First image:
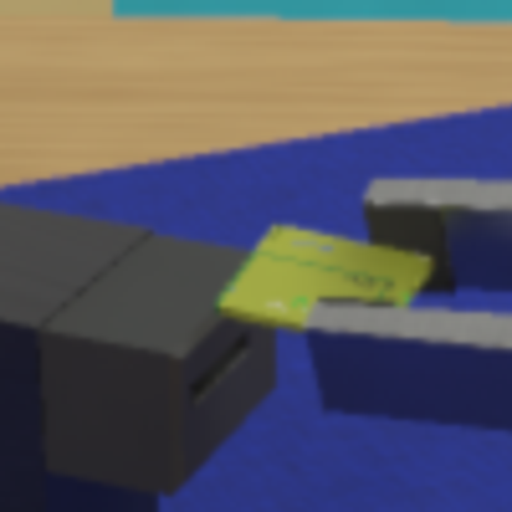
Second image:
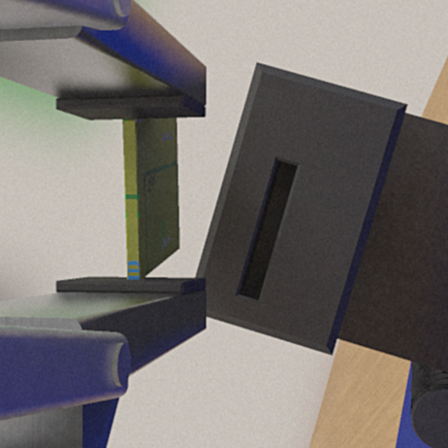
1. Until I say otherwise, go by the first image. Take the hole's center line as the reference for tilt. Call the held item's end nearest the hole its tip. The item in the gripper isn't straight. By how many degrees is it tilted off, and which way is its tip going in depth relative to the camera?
5°, tip away from the camera
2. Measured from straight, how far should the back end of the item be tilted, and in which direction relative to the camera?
5°, away from the camera
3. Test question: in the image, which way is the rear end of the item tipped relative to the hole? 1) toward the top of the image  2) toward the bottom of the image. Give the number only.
2
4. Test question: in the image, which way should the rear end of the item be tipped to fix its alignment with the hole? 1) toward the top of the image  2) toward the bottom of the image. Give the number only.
1
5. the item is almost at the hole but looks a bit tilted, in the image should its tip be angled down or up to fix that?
its tip should be angled down.
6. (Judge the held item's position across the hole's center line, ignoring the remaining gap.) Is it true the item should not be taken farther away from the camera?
No
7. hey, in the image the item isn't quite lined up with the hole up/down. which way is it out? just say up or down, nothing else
up
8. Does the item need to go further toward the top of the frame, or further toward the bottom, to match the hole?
Further toward the bottom
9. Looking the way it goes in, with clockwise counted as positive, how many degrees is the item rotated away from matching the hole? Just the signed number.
-16
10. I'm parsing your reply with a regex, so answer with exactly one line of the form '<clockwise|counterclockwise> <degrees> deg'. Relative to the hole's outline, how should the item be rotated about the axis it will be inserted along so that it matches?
clockwise 16 deg
